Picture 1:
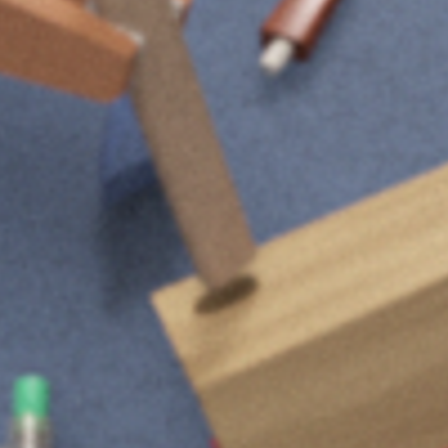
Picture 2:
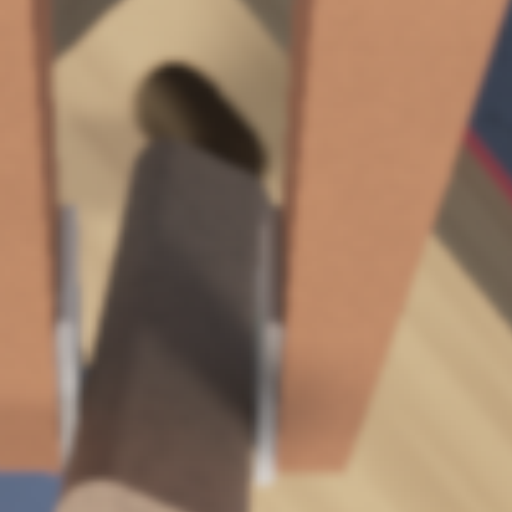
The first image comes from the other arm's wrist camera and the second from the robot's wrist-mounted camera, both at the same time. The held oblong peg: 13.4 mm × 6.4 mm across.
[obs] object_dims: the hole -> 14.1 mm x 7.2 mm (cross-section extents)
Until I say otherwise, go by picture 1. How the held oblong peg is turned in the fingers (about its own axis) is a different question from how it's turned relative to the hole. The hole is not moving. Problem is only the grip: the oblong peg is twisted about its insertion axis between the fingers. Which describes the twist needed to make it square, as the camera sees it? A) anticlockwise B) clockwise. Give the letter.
A
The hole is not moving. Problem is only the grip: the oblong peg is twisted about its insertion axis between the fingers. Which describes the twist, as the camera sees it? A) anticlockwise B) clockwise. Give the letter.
B
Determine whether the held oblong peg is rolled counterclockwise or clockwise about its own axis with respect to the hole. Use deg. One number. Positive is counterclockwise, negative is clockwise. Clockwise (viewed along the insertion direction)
23
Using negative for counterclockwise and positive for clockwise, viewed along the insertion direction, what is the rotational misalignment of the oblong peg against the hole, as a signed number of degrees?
-23°
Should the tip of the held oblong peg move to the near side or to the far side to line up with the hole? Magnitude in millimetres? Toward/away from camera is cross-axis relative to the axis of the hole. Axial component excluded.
far side, 1.3 mm
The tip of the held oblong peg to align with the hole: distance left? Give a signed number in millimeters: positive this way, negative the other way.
2.7
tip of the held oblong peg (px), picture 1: (228, 267)
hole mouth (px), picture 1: (224, 295)
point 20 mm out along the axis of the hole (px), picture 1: (194, 215)
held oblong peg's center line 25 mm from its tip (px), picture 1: (190, 161)
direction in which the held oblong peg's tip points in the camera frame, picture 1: [0.19, 0.72, 0.66]
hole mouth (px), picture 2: (200, 133)
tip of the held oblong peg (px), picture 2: (202, 191)
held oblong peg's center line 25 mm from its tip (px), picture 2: (188, 288)
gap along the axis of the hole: 6.9 mm
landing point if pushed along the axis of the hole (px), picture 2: (206, 167)
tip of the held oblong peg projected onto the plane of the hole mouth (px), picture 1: (238, 293)
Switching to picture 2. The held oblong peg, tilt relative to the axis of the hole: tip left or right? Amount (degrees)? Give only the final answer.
0°
